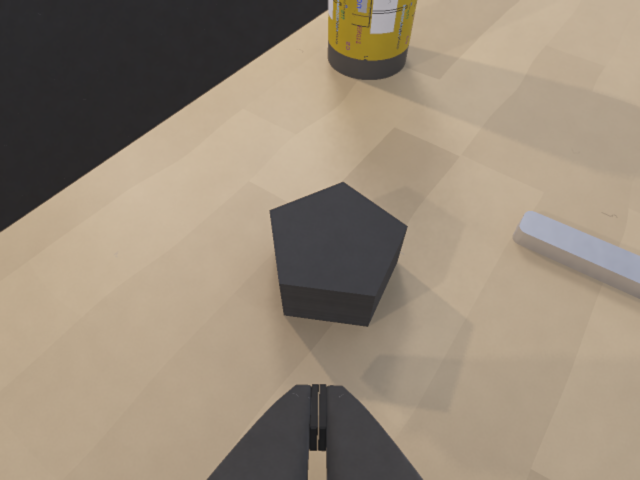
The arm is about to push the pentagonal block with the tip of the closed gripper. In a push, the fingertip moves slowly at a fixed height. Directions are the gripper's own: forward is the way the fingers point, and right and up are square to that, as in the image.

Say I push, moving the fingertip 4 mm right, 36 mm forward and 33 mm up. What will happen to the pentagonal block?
It slides along with almost no turn.

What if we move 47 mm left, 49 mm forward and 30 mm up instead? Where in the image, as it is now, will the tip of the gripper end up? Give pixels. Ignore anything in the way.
(217, 269)

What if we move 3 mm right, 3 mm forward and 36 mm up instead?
(329, 293)

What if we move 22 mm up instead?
(320, 335)
